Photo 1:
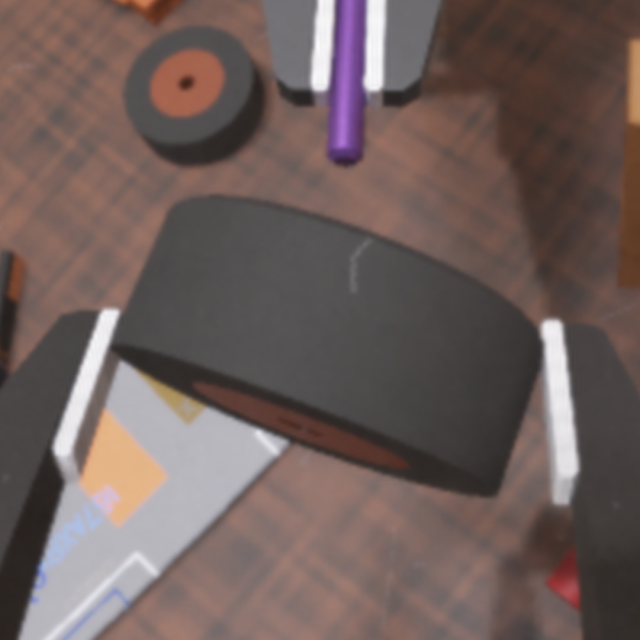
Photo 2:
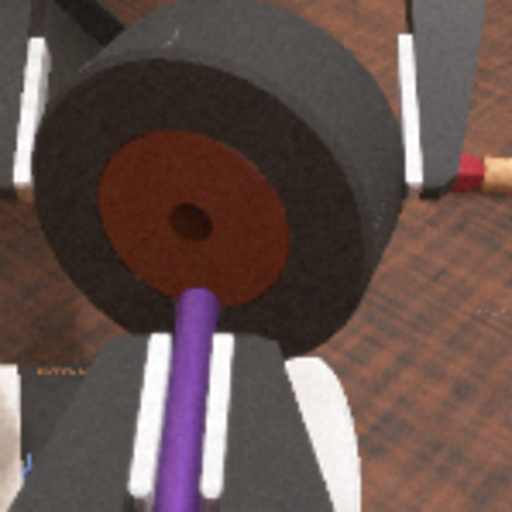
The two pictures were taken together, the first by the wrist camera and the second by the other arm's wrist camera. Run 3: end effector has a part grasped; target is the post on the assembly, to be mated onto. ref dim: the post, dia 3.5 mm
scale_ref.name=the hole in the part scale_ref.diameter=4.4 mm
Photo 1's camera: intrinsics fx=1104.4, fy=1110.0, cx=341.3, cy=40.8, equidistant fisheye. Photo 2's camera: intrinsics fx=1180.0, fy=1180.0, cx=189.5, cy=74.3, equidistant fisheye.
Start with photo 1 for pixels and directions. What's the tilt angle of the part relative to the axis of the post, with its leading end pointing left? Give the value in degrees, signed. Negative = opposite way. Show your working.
Leading end at [356, 283]
10 mm back along its center line: [316, 386]
If it were straight, that would be at [351, 392]
The difference has a component of 35.3 px left
At about 11.61 px/mm, that's 35.3 / 11.61 = 3.0 mm
Its rear end leans asin(3.0 / 10) = 17° that way, so its leading end points right
Answer: -17
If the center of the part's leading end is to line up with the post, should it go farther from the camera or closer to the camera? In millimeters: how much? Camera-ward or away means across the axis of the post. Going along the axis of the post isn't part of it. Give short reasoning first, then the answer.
Photo 1: leading end at [356, 283], post at [344, 162]
Photo 2: leading end at [190, 223], post at [198, 299]
Let g be the gap along the axis, d the offset away from photo 1's camera, and s the offset to the right in photo 1
s ≈ 1.6 mm
In photo 1 it looks 10.7 mm out along the axis: 0.9 g + 0.43 d = 10.7
In photo 2 it looks 7.2 mm out along the axis: 0.65 g - 0.75 d - 0.15 s = 7.2
Solving: g = 11.8 mm, d = 0.3 mm
Answer: closer, 0.3 mm
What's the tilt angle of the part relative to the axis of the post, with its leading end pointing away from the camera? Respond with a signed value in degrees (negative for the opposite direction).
-5
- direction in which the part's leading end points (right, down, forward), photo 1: [0.35, -0.84, 0.42]
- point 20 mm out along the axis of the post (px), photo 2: [211, 172]
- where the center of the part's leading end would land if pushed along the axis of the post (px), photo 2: [181, 302]
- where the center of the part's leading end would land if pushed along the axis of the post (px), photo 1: [361, 163]
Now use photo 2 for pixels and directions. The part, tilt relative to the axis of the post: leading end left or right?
left
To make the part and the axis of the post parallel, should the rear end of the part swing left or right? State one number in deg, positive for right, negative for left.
-18
